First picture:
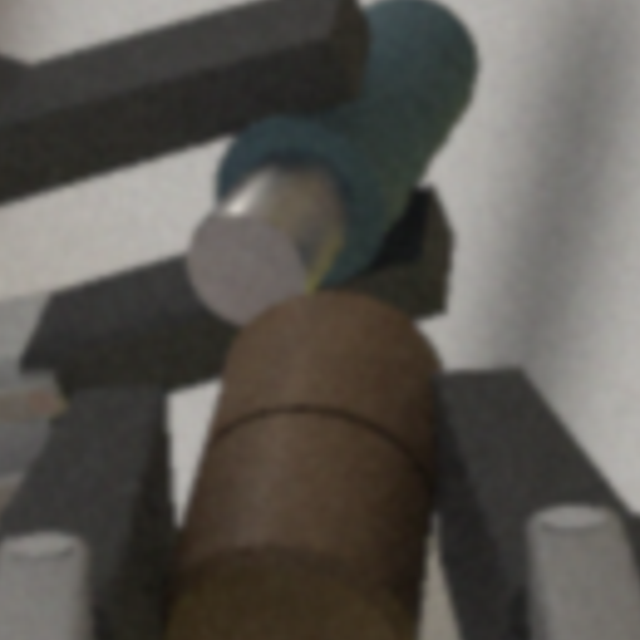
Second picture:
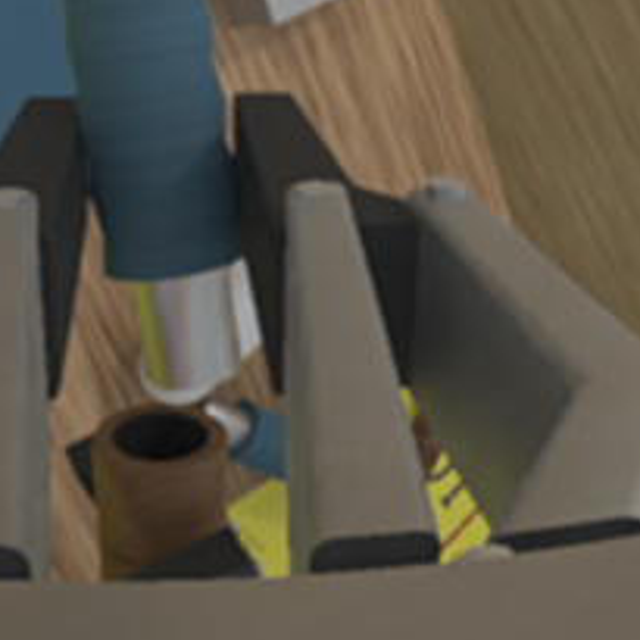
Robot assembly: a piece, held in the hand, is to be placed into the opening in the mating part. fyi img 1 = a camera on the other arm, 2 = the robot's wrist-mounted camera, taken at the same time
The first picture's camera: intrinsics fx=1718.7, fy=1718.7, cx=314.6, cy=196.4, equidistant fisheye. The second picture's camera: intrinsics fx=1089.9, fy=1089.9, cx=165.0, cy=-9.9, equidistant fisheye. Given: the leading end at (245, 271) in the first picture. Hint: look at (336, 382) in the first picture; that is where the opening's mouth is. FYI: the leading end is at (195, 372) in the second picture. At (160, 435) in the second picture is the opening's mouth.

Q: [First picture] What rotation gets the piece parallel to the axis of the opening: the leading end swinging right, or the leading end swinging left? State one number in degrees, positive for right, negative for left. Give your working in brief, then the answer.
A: Leading end at (245, 271)
50 mm back along its center line: (366, 117)
If it were straight, that would be at (301, 88)
The difference has a component of 69.8 px right
At about 6.89 px/mm, that's 69.8 / 6.89 = 10.1 mm
Its back end leans asin(10.1 / 50) = 12° that way, so its leading end points left
So: 12
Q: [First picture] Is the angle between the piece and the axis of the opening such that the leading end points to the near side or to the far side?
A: Near side
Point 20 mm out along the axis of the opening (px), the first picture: (356, 285)
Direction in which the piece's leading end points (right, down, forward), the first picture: [-0.31, 0.41, -0.86]
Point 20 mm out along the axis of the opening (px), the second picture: (157, 338)
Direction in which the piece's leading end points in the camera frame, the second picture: [0.16, 0.99, -0.01]
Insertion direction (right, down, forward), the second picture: [0.02, 0.99, 0.15]
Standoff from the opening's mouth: 19.4 mm
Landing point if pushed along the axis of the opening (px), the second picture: (196, 470)
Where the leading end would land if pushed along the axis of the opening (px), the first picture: (217, 364)
